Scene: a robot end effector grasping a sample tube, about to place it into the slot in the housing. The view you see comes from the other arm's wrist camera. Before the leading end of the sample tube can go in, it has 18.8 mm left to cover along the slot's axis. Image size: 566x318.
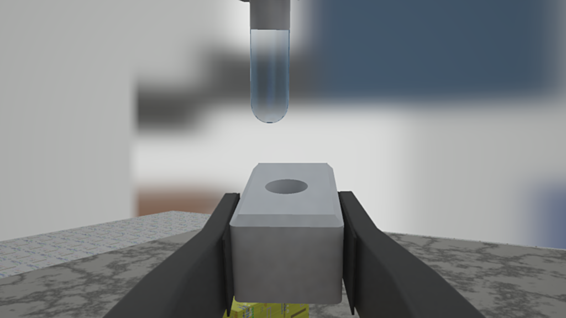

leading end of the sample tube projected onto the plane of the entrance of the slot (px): (271, 185)

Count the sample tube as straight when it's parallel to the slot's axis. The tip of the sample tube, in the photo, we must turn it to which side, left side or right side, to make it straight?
right

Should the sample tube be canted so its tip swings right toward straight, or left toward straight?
Right
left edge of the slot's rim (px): (265, 186)
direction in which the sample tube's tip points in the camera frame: [-0.01, 0.95, 0.30]
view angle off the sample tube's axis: 77.8°
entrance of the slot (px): (286, 186)

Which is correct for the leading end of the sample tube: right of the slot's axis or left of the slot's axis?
left
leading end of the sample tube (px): (269, 122)

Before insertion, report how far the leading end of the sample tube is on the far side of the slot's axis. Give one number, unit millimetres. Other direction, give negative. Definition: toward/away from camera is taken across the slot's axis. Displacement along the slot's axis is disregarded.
+1

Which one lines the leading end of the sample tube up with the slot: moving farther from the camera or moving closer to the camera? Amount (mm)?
1 mm closer
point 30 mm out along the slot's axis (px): (284, 82)
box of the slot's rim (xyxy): [265, 179, 307, 193]
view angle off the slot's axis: 69.9°
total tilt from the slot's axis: 2.2°
